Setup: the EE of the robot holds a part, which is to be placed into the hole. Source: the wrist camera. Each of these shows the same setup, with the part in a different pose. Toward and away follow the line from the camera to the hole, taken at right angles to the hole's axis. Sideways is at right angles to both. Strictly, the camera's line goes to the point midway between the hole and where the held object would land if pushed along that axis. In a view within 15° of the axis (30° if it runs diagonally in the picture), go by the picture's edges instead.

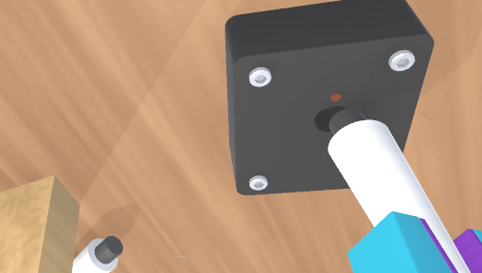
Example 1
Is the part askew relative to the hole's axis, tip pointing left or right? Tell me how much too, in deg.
6° left
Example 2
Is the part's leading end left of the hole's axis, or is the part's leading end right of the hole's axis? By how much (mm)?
2.4 mm right
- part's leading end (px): (345, 120)

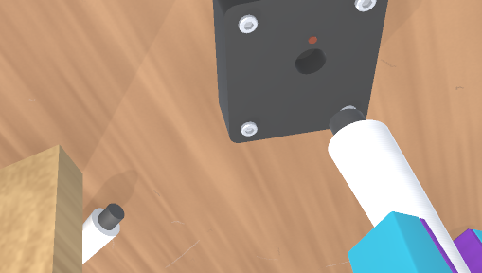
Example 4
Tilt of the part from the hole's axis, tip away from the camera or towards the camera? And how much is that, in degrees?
0°
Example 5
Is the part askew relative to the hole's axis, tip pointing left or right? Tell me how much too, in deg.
0°
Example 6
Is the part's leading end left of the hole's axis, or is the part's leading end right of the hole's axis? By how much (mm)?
0.0 mm
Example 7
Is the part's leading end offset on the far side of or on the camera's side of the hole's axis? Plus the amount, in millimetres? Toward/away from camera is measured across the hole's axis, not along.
0.0 mm
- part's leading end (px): (345, 120)

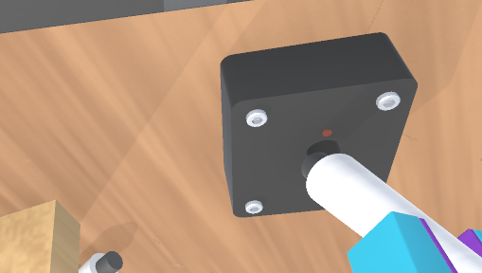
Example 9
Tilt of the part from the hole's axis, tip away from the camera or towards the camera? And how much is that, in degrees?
19° away
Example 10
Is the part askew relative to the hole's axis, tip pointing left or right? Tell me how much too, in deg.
20° left
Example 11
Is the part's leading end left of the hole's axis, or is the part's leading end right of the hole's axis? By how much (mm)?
2.8 mm left
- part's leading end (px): (315, 165)

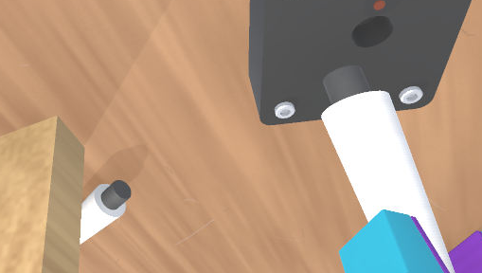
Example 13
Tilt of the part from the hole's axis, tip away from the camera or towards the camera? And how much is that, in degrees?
21° towards
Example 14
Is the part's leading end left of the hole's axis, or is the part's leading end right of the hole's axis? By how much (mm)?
8.2 mm left
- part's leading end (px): (341, 74)

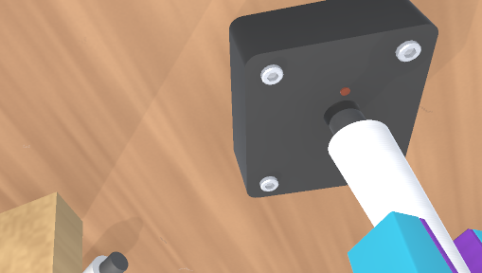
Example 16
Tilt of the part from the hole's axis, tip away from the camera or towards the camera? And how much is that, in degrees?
0°
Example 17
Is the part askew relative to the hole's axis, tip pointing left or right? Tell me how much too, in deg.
0°
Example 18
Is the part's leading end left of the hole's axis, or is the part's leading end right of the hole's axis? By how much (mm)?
0.0 mm
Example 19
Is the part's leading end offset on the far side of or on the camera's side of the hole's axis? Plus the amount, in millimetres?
0.0 mm
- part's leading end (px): (345, 120)

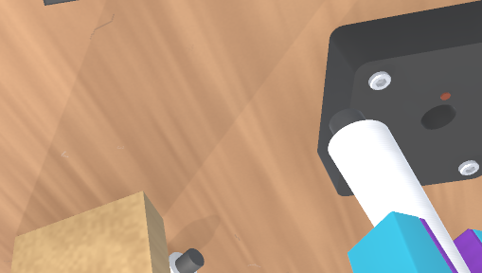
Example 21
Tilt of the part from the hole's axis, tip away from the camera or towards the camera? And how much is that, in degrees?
0°
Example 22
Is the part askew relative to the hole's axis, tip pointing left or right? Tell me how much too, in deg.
0°
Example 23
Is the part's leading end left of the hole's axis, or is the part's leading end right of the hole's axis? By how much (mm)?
16.2 mm left
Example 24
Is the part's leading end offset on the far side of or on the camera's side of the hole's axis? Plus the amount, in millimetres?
22.7 mm to the camera's side
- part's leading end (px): (345, 120)
